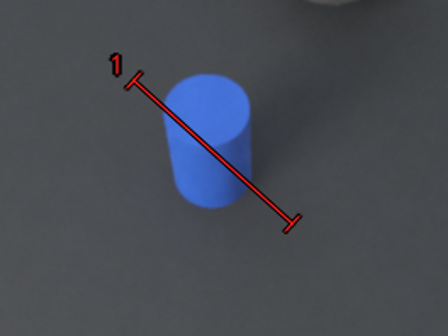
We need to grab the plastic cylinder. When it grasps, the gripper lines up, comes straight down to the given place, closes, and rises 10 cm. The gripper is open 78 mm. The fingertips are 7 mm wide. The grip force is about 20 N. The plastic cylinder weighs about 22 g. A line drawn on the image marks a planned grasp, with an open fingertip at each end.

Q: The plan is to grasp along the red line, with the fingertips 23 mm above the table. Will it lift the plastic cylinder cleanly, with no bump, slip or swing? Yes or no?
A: Yes
